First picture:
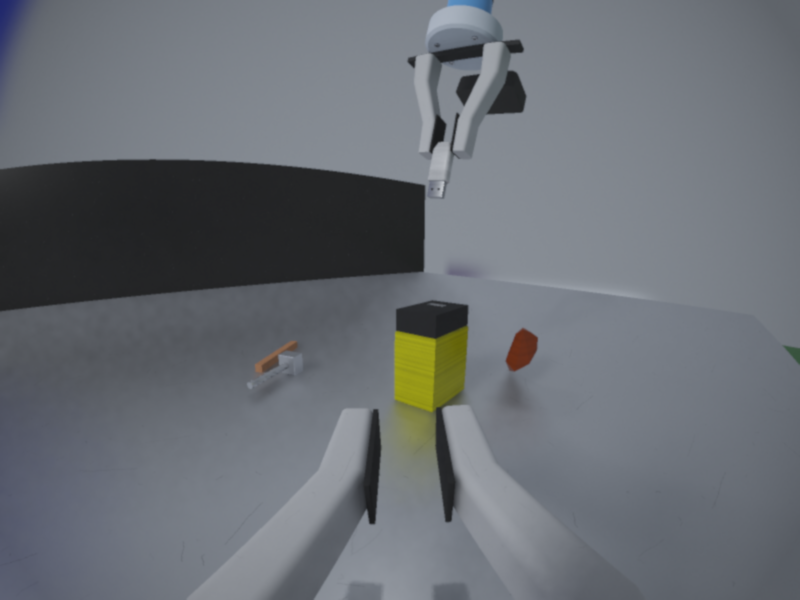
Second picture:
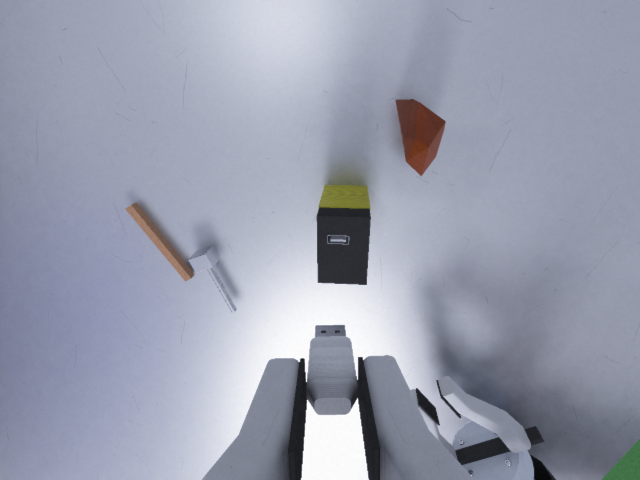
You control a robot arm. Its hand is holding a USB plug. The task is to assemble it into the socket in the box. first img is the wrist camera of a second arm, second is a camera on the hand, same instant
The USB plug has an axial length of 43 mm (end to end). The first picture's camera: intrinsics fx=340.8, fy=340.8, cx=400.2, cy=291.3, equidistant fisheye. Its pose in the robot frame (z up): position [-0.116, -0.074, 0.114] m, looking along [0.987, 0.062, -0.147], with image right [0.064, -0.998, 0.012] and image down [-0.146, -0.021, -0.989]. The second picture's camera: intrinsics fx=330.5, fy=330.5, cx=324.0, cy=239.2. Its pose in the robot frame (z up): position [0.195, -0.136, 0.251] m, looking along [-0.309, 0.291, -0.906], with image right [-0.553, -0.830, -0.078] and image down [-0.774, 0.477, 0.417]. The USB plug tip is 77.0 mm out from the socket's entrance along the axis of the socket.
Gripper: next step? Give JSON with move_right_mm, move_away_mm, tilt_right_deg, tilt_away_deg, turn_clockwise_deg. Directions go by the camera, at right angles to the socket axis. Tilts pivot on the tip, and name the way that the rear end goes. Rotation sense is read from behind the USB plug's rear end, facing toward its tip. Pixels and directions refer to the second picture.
{"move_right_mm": -0.3, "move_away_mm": -4.3, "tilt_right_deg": -4, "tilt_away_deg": 11, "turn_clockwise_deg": 2}
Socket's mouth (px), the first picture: x=436, y=304
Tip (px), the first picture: x=435, y=197
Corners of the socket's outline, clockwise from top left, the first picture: x=427, y=304, x=431, y=303, x=445, y=305, x=442, y=306
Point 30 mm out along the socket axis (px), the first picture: x=437, y=263
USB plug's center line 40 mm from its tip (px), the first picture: x=444, y=146
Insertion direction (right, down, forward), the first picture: [-0.01, 0.99, 0.15]
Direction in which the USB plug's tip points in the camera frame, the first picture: [-0.19, 0.98, 0.04]
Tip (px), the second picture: x=330, y=329
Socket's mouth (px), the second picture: x=338, y=239
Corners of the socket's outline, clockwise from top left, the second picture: x=328, y=235, x=348, y=236, x=348, y=243, x=327, y=243
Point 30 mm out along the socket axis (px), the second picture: x=335, y=263
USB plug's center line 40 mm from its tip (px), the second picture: x=332, y=400
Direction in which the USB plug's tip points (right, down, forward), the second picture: [0.00, -0.23, 0.97]
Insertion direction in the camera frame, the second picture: [0.08, -0.42, 0.91]
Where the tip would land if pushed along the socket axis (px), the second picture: x=338, y=246
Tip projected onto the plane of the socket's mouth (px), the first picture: x=433, y=305
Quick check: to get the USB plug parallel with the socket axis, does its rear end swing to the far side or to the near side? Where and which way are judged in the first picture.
Near side
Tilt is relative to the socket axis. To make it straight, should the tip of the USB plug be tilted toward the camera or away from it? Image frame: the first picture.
The tip should be tilted 7° away from the camera.
